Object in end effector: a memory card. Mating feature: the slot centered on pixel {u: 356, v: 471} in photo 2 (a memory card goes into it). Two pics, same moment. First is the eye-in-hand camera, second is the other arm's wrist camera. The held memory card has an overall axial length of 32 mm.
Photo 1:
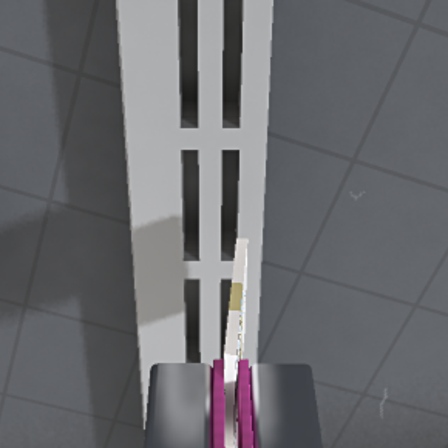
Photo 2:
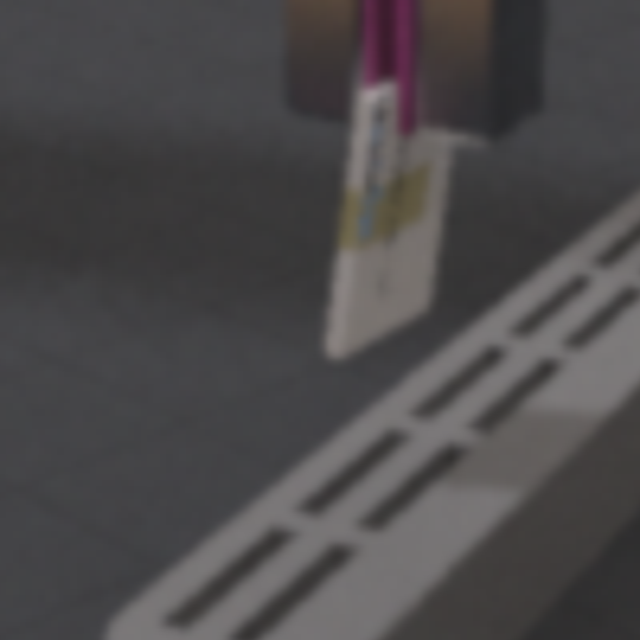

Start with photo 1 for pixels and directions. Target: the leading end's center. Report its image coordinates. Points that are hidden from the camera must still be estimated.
(240, 287)
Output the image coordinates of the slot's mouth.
(229, 208)
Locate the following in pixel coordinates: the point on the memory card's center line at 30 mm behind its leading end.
(230, 397)
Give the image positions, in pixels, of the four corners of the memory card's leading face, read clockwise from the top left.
(236, 237), (247, 238), (244, 331), (234, 331)
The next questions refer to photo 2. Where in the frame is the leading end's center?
(378, 331)
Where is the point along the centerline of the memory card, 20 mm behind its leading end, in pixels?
(400, 175)
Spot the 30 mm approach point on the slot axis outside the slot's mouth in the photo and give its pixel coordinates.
(357, 238)
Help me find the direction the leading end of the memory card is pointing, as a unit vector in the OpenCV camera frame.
[-0.09, 0.84, 0.53]
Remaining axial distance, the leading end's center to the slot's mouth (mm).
14 mm
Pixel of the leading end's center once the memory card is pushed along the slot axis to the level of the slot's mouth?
(377, 436)
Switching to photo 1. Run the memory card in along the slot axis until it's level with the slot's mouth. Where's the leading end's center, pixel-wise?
(239, 249)
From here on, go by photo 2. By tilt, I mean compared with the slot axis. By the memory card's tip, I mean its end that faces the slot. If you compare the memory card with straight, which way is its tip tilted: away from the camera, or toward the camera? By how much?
Toward the camera, 3 degrees
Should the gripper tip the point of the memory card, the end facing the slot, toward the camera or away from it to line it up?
Away from it
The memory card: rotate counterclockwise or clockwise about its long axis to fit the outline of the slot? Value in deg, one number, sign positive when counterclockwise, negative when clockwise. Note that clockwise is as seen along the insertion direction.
0
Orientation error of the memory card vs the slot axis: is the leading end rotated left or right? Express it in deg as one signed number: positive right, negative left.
-7
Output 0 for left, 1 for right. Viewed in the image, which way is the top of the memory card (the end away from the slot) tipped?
1
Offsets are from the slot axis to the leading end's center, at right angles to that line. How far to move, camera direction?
10 mm toward the camera.
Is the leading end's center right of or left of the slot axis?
Right
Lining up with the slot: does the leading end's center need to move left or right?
Left
